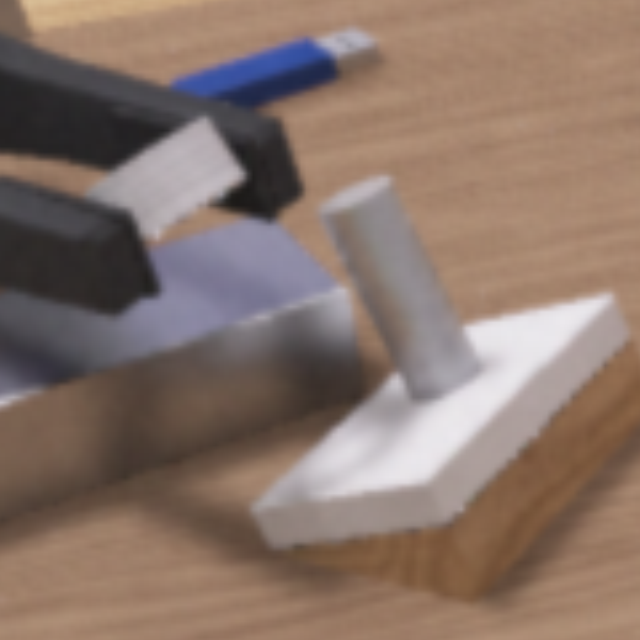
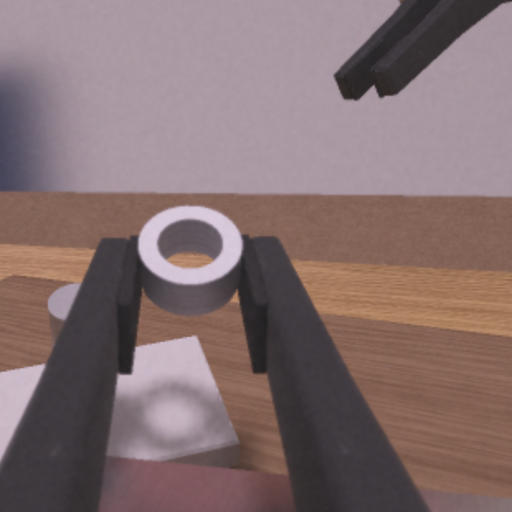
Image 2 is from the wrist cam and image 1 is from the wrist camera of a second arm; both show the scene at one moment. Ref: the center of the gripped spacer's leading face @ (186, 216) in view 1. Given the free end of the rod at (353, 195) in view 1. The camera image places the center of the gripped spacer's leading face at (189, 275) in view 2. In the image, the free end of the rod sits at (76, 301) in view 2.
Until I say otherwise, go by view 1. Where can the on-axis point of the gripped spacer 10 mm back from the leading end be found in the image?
(147, 159)

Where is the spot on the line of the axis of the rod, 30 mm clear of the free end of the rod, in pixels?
(265, 19)

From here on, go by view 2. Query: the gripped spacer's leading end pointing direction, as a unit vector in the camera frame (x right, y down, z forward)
[0.00, 0.77, 0.64]

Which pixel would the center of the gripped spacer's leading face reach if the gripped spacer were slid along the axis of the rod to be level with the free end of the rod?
(189, 312)

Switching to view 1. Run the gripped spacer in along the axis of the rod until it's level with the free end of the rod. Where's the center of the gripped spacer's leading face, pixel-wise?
(218, 275)

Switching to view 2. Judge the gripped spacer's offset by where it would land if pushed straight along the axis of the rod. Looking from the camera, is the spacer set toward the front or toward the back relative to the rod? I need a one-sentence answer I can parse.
It is set toward the front.

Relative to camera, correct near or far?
Far

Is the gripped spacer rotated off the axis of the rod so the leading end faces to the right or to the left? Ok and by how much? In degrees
1 degree right

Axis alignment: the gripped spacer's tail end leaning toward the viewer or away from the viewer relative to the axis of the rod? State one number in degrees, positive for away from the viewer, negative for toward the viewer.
-12

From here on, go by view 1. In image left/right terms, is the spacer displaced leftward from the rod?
Yes

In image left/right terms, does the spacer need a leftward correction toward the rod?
No

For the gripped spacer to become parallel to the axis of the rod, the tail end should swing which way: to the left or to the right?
right

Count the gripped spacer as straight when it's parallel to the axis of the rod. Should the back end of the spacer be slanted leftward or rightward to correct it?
It should be slanted rightward.
